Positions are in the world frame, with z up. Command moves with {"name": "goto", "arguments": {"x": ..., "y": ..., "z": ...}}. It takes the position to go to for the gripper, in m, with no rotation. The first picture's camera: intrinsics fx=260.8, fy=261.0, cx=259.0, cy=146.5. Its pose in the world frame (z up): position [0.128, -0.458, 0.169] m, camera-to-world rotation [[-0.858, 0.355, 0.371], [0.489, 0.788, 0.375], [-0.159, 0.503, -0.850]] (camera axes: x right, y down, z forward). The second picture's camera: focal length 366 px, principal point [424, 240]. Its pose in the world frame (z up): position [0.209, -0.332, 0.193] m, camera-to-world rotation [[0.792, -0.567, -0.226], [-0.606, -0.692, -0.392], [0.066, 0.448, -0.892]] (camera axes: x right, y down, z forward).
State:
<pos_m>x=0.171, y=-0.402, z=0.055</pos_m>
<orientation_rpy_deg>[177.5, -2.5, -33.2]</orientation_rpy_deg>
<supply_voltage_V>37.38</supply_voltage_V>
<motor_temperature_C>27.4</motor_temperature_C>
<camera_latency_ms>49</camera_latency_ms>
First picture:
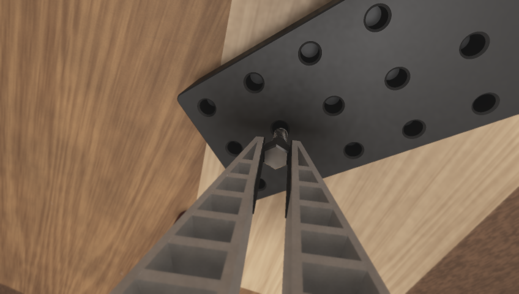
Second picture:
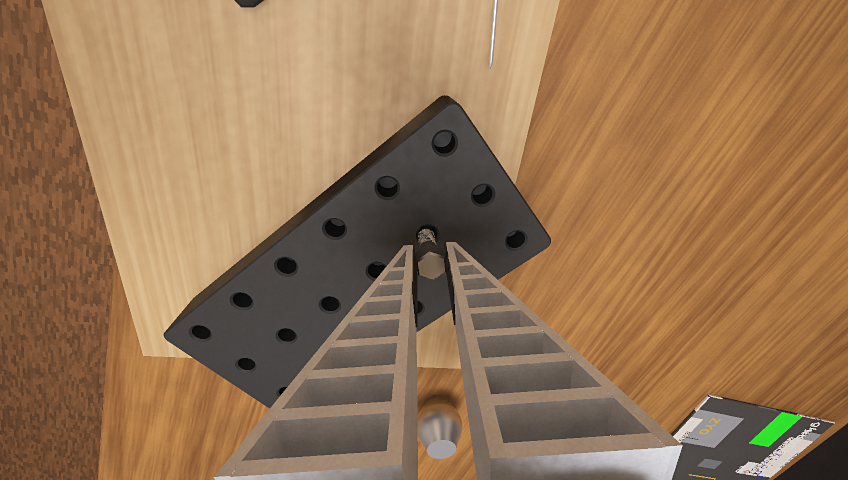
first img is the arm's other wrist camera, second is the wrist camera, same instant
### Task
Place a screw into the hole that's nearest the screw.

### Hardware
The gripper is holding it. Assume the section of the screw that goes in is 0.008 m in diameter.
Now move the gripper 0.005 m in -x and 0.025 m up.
{"name": "goto", "arguments": {"x": 0.166, "y": -0.402, "z": 0.080}}
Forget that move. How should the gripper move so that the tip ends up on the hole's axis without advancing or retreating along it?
{"name": "goto", "arguments": {"x": 0.171, "y": -0.404, "z": 0.055}}
